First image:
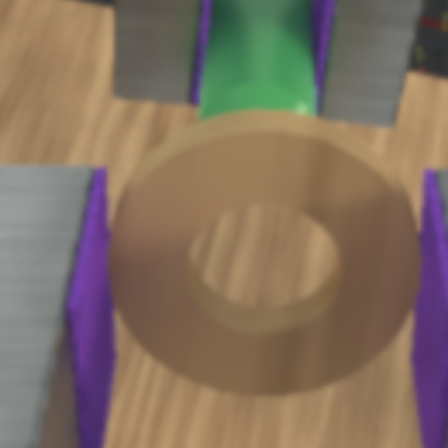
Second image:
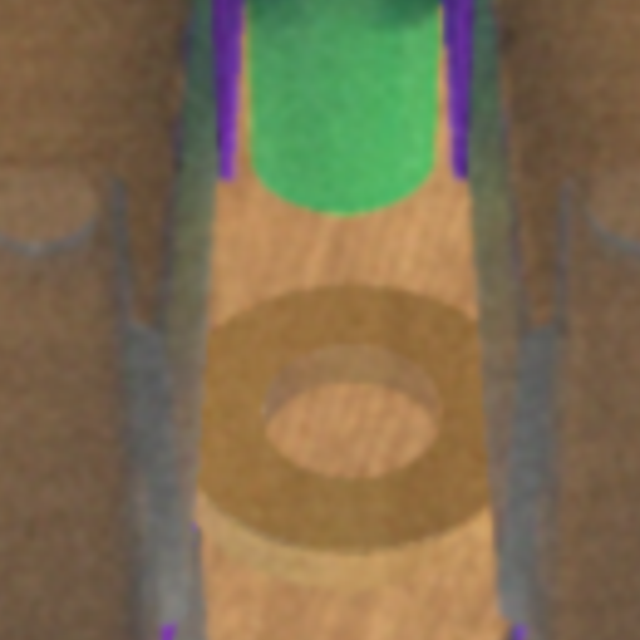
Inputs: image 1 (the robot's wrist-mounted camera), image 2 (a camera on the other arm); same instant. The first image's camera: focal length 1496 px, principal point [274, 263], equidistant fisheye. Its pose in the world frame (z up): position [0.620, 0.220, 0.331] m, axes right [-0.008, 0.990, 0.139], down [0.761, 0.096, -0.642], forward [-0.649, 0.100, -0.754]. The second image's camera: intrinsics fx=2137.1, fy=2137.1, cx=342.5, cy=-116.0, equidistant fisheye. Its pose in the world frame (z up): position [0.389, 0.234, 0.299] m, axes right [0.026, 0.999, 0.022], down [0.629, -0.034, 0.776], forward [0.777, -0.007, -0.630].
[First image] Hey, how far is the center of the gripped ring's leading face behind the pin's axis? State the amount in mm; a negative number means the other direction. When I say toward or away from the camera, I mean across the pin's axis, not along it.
-2
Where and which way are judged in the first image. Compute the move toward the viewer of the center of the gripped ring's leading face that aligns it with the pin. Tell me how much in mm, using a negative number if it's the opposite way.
-2
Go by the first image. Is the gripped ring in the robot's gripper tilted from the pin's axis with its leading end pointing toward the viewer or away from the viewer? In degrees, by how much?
0 degrees
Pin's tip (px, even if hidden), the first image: [256, 147]
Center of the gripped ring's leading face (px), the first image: [264, 245]
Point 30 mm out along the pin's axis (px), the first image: [253, 313]
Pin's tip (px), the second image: [342, 173]
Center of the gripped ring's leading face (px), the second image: [352, 409]
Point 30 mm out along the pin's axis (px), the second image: [342, 464]
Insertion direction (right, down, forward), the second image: [0.00, -0.83, -0.56]
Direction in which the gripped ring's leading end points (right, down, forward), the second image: [0.00, -0.83, -0.56]
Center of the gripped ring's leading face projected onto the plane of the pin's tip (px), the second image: [353, 191]
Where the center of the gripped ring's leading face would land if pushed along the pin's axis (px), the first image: [265, 132]
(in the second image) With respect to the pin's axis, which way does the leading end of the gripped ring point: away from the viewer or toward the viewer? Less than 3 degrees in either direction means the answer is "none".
none
